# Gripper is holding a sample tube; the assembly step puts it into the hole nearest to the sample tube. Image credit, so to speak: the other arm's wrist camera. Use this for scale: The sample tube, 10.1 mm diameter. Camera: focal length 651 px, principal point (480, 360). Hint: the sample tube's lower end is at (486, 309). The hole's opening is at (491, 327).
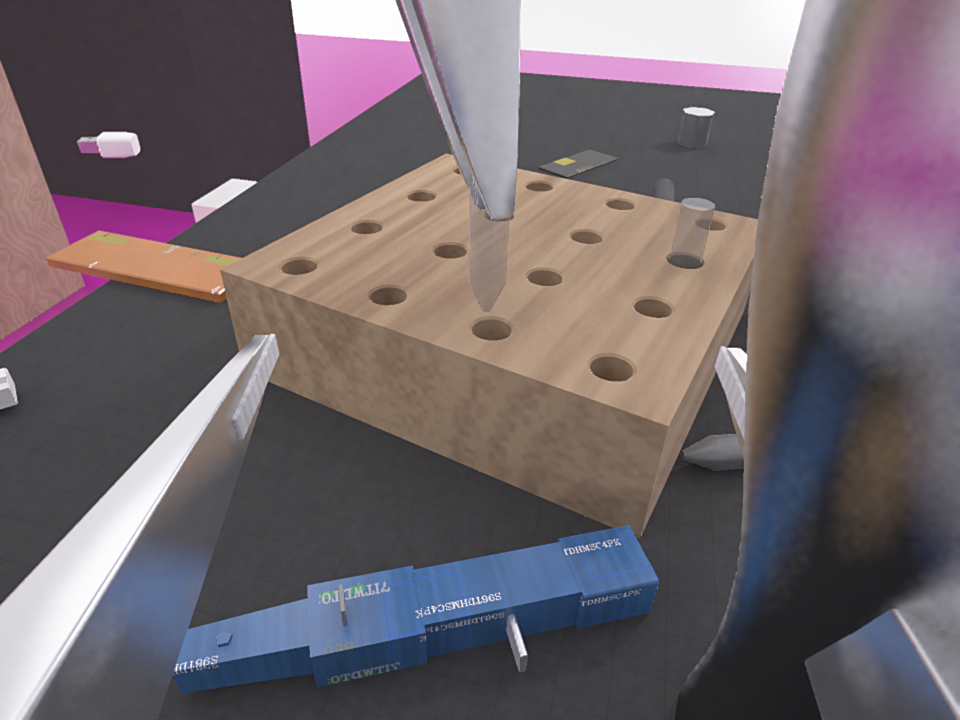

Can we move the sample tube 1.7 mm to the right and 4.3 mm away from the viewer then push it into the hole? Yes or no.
No. That move goes the wrong way. Shift the sample tube 1.7 mm to the right and 4.3 mm toward the viewer. Then slide it straight in.
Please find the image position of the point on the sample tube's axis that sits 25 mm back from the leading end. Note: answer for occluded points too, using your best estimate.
(489, 225)
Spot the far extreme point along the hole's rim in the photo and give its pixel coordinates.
(492, 317)
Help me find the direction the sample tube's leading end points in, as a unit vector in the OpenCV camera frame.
[-0.02, 0.81, 0.58]
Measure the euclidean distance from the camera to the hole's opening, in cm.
17.8 cm
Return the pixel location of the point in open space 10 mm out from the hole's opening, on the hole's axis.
(493, 296)
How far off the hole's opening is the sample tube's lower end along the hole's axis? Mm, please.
3.1 mm
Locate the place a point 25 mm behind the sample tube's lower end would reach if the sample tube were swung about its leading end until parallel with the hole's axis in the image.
(489, 225)
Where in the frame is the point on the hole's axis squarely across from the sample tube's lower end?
(492, 318)
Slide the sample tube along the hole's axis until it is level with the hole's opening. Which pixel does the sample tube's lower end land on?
(486, 319)
